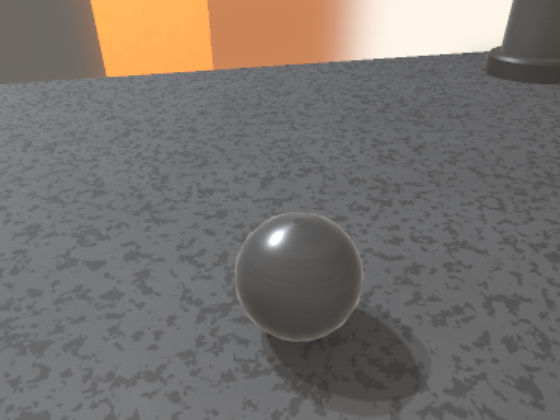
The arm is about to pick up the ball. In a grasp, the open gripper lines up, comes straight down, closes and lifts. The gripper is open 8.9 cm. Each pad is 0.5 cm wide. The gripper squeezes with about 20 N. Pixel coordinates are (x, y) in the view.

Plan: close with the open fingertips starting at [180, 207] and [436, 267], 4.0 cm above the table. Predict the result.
It slips out of the fingers as they lift.
